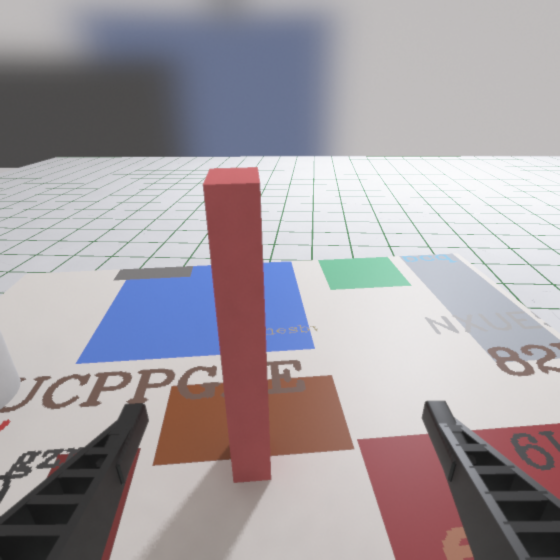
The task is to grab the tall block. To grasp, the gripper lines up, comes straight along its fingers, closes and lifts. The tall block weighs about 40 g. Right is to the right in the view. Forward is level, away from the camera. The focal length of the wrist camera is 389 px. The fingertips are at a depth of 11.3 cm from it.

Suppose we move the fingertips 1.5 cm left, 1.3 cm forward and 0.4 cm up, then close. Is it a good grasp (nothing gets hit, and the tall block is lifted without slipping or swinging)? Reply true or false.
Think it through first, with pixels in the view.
Open fingertips: [111, 373] and [363, 370]
Their height above the table: 6.5 cm
Way in: clear.
Between the pads: nothing. They close 0.8 cm short of it.
Answer: false

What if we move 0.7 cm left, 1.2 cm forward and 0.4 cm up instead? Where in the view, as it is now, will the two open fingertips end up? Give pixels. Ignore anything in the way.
[135, 374] and [389, 372]
